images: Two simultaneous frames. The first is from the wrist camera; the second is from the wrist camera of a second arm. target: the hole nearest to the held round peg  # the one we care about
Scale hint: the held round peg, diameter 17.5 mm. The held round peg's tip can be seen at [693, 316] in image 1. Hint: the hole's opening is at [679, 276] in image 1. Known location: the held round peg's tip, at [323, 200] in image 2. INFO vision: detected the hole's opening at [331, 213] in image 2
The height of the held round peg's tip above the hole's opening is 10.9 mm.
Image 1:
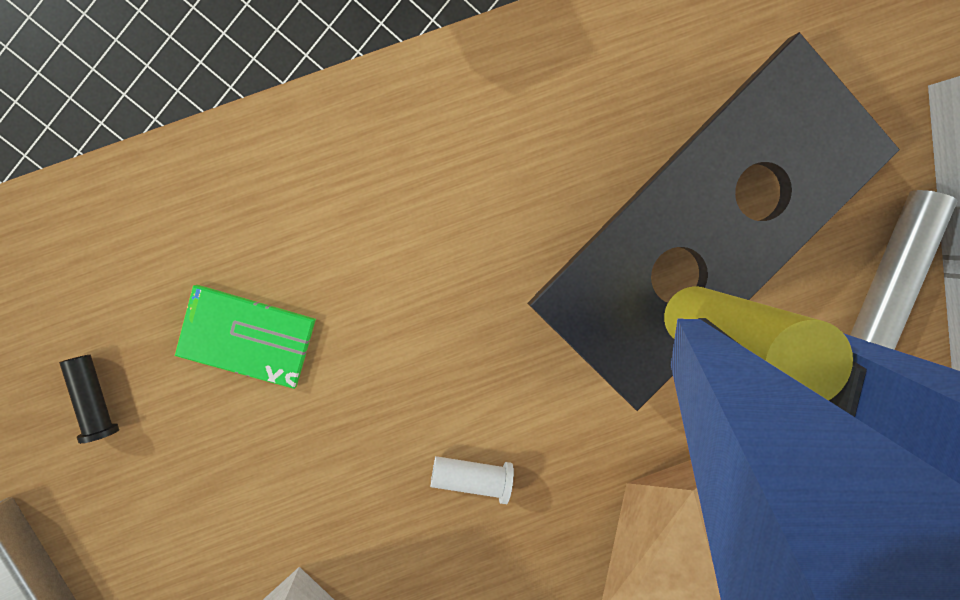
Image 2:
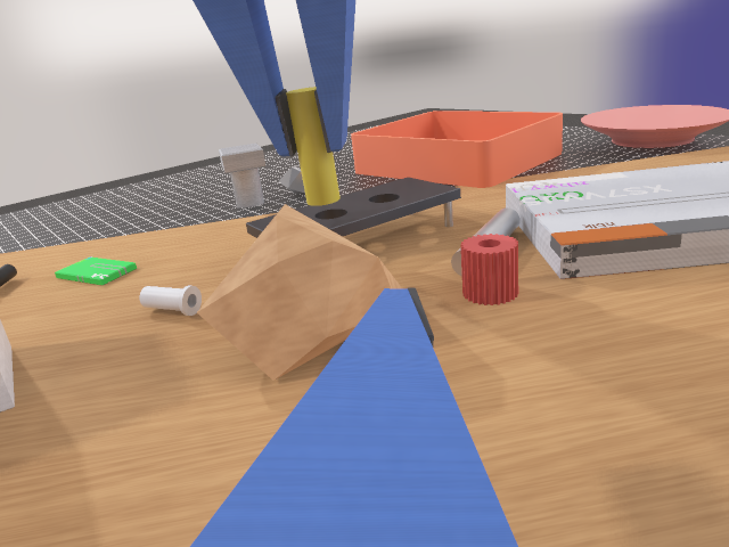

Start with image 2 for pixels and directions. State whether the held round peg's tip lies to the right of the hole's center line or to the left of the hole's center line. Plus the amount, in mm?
3.0 mm left
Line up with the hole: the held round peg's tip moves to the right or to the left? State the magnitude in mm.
3.0 mm right
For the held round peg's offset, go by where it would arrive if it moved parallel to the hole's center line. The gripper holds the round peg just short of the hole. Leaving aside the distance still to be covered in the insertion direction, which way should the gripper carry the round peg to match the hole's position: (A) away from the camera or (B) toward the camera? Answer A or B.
A
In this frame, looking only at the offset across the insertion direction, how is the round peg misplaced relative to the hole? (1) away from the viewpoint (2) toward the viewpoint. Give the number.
2
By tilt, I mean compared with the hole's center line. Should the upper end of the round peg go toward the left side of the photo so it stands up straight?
No
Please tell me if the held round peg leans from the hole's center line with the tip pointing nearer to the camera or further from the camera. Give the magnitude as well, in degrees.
1° further
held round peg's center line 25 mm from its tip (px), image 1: [734, 332]
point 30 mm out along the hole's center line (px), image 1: [727, 284]
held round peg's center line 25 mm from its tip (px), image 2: [315, 152]
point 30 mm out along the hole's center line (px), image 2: [323, 159]
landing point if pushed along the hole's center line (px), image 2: [326, 220]
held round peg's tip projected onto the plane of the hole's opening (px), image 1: [678, 311]
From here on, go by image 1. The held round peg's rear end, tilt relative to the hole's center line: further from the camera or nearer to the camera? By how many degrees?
1° nearer
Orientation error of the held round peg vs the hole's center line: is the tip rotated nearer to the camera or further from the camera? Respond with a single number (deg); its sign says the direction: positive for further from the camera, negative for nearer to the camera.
+1
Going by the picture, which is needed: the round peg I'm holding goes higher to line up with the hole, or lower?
higher
